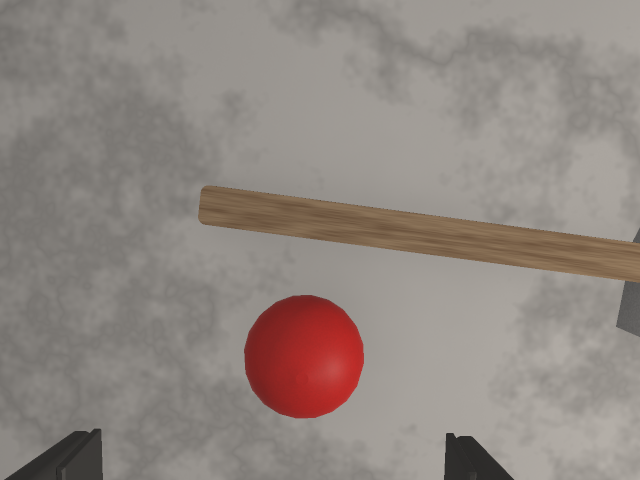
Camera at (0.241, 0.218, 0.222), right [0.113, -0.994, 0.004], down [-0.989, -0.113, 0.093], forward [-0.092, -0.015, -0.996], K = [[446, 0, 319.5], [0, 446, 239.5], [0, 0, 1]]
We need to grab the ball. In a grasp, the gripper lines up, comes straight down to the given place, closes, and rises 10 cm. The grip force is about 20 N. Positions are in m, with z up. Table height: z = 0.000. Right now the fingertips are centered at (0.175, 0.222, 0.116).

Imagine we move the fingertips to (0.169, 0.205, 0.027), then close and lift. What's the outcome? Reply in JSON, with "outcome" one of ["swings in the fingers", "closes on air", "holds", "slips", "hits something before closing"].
{"outcome": "holds"}

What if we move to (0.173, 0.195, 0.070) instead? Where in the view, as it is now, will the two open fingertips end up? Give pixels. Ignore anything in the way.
(241, 395) and (481, 398)

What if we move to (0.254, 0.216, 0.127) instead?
(128, 132) and (537, 139)
